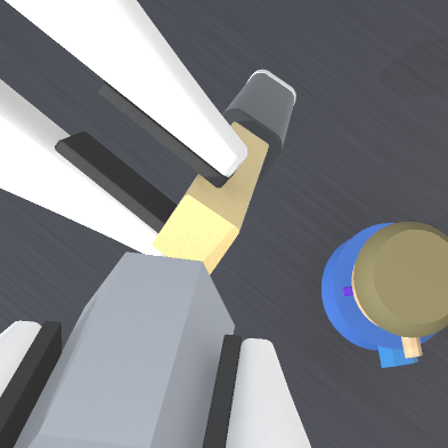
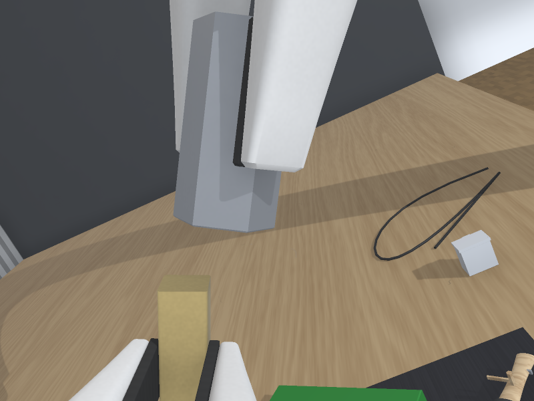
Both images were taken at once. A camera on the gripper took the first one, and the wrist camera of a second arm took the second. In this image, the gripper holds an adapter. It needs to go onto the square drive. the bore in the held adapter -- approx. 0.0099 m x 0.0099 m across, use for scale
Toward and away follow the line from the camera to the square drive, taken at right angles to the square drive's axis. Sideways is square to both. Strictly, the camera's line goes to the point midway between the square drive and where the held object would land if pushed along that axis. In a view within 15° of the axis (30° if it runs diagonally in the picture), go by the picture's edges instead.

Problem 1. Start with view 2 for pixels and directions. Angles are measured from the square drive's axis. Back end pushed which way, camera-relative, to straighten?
Toward the camera.
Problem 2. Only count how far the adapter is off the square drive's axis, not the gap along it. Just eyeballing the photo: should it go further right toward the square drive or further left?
It should go further left.
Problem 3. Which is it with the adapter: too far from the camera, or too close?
Too far from the camera, 1 mm.
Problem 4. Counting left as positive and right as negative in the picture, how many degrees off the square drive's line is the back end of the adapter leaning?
-6°
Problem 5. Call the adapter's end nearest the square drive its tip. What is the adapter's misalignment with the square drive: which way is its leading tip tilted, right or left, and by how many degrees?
Left, 6 degrees
